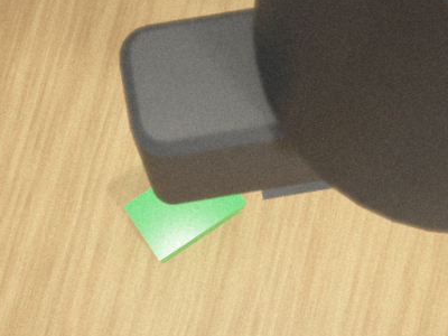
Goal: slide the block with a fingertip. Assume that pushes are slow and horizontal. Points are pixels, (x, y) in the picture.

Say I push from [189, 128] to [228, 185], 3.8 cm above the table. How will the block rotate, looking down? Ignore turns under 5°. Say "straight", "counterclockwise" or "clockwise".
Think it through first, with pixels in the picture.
In the picture, it goes mostly down.
The center of mass is at [185, 209].
The push's line passes right of the center of mass.
Pushing down, right of the center of mass, turns it clockwise.
Answer: clockwise
